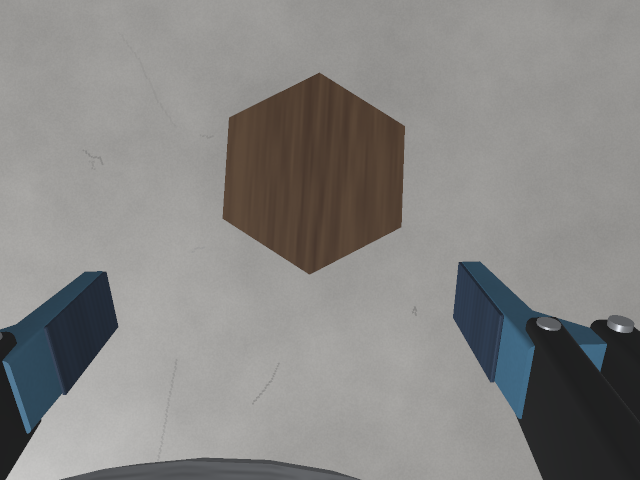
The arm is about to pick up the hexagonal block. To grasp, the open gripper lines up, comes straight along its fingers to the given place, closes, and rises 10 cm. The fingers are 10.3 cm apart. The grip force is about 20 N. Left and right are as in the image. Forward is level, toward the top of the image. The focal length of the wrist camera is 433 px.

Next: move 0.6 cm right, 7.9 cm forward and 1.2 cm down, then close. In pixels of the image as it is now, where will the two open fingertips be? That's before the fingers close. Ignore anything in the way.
[155, 62] and [457, 55]

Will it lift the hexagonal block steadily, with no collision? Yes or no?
No
